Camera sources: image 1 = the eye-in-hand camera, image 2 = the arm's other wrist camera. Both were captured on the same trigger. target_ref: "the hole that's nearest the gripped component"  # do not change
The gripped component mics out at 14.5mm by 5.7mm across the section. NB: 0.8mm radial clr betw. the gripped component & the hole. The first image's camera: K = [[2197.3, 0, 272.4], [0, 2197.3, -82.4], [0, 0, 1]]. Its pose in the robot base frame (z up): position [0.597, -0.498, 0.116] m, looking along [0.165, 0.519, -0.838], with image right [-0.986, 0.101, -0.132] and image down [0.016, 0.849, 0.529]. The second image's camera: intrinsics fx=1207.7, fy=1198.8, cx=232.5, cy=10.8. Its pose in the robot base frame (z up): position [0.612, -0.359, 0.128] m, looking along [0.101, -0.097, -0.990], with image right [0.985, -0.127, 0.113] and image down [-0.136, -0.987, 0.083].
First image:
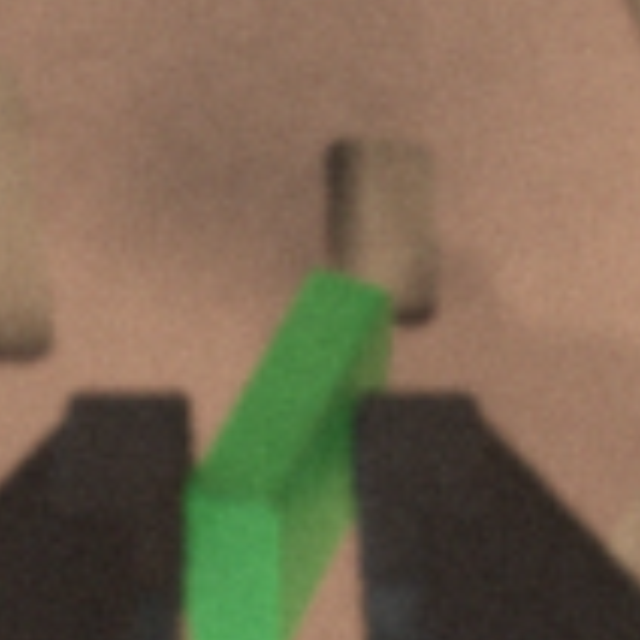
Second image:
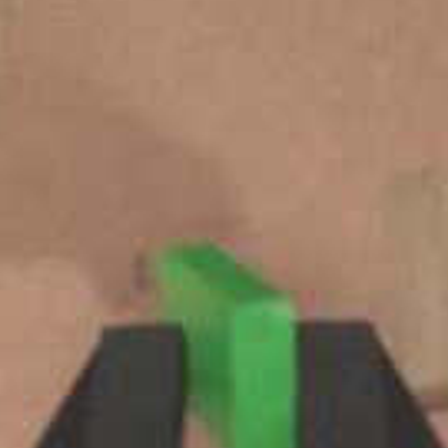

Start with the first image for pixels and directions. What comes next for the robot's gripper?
Swing the gripped component's rear end 14.3° right, pivoting on its leading end. Twist it 2.7° counterclockwise, as seen from its rear end. Move the gripped component 1 mm right and 3 mm toward the camera. Then slide it straight in.
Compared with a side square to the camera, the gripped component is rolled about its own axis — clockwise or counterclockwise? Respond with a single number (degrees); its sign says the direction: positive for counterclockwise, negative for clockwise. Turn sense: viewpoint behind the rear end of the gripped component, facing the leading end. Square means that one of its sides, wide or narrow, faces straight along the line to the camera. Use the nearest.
19.0
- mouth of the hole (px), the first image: (381, 235)
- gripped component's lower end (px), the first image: (350, 359)
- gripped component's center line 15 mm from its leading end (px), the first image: (262, 525)
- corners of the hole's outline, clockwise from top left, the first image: (322, 136), (435, 141), (437, 329), (330, 323)
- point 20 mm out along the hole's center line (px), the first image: (350, 455)
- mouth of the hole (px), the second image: (173, 319)
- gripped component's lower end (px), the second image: (189, 314)
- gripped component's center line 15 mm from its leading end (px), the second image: (244, 365)
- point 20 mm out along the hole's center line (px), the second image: (188, 394)
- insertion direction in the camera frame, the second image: [-0.11, -0.08, 0.99]
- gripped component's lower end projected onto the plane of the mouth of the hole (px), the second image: (183, 288)
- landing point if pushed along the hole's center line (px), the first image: (363, 272)
